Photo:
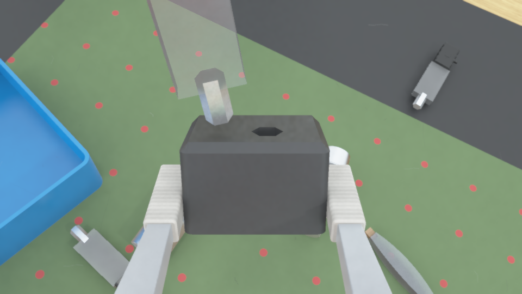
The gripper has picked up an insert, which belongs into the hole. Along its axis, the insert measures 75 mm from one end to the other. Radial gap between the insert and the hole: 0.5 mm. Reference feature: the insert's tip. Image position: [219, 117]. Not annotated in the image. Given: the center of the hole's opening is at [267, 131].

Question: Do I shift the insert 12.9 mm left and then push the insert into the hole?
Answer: Not yet. That move goes the wrong way. Swing the insert's back end 9 deg right and 19 deg away from the camera, pivoting on its tip. Twist it 9 deg clockwise, as seen from its back end. Move the insert 12.9 mm right. Then slide it straight in.
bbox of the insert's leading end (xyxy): [206, 109, 232, 125]
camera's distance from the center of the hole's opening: 12.8 cm
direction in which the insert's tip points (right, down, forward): [0.15, 0.76, 0.63]
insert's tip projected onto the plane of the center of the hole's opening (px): [220, 131]
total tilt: 21 deg
